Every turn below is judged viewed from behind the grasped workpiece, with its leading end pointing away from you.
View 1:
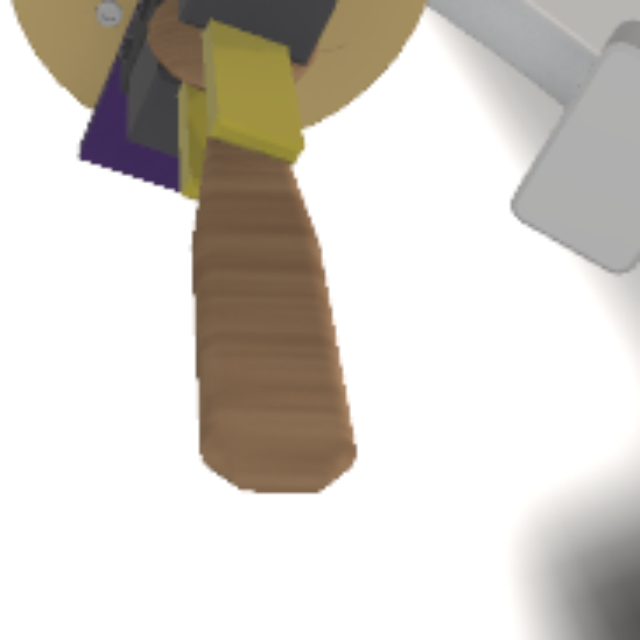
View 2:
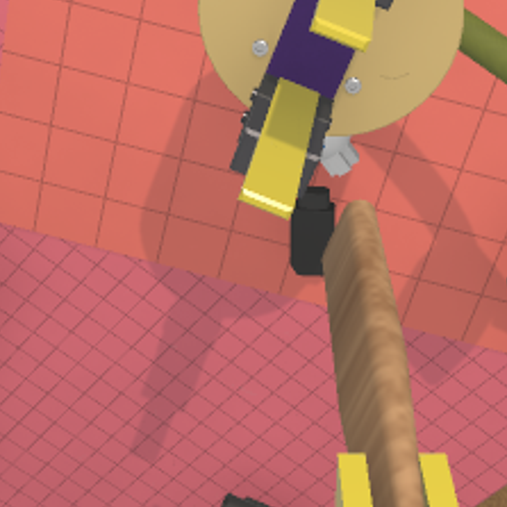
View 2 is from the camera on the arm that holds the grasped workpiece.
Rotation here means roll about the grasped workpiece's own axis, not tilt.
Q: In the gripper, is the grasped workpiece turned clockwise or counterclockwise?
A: clockwise
